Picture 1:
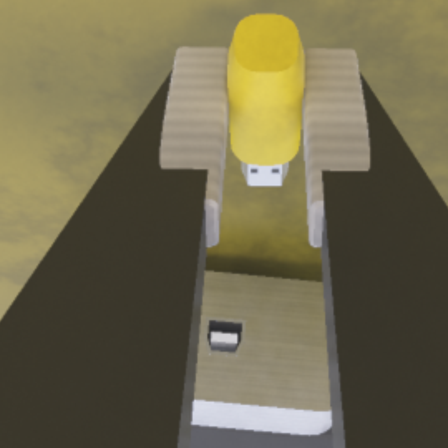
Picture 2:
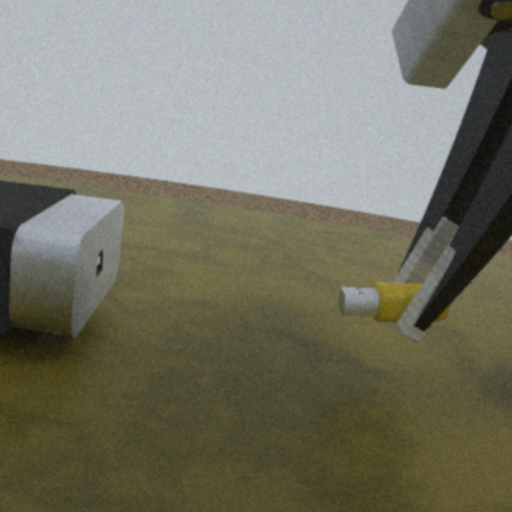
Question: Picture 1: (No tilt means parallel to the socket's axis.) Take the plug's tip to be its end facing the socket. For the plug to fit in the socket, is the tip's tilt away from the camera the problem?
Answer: Yes
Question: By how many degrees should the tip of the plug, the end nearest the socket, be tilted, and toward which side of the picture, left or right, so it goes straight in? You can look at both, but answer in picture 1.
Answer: 4° to the left
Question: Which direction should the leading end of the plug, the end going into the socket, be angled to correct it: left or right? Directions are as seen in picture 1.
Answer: left
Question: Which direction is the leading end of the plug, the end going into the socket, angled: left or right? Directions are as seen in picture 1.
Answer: right
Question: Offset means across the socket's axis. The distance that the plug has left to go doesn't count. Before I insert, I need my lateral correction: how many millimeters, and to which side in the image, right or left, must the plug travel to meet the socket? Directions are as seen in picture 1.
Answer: 2.6 mm, left
